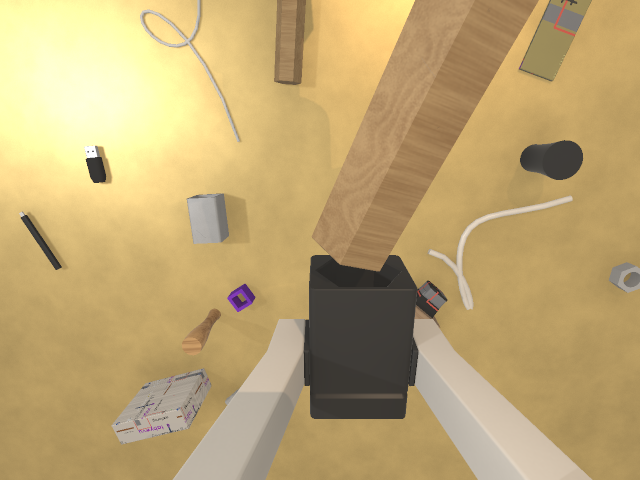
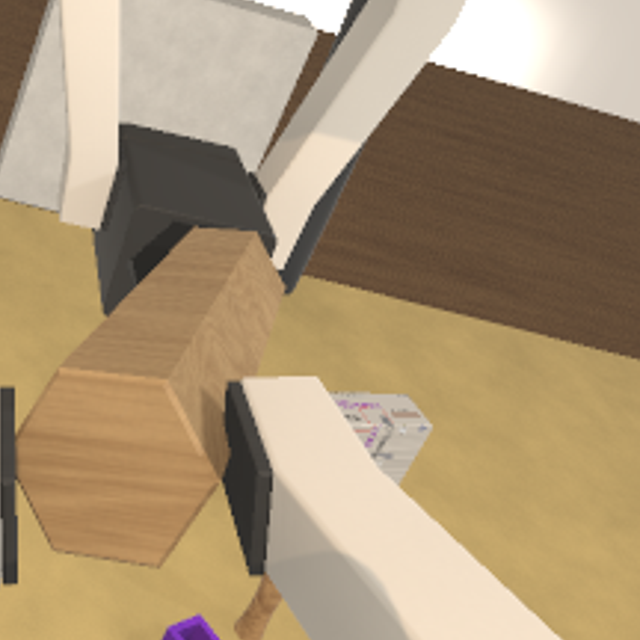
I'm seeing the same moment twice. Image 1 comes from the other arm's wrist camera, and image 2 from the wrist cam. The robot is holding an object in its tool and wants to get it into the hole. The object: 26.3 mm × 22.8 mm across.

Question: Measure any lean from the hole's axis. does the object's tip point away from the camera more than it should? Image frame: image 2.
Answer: yes
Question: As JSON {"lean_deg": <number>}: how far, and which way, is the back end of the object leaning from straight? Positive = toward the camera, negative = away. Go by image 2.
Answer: {"lean_deg": 22}
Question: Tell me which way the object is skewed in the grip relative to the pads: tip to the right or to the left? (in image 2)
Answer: right
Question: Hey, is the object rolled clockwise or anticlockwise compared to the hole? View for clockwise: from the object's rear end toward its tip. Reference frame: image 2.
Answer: anticlockwise
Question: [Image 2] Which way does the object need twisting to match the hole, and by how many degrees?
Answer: Clockwise, 15°
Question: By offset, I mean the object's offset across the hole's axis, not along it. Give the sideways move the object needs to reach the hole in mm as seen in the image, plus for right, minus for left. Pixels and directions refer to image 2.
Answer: -7 mm
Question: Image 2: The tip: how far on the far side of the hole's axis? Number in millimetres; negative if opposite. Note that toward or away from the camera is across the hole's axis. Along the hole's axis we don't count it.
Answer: -3
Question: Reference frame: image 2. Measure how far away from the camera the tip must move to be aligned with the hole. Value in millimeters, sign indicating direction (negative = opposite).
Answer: 3
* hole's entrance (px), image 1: (359, 270)
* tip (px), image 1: (349, 246)
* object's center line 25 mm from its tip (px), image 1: (384, 176)
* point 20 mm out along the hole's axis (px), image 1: (361, 213)
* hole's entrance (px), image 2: (189, 277)
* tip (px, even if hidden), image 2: (223, 281)
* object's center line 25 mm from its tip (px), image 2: (207, 307)
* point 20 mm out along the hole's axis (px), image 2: (202, 324)
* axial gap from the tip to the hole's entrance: 11 mm
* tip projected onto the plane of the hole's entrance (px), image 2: (214, 256)
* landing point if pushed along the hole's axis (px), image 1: (348, 277)
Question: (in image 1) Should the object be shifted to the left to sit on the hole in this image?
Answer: No
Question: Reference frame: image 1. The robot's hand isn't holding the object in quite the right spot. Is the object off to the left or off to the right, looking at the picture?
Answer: It's off to the left.
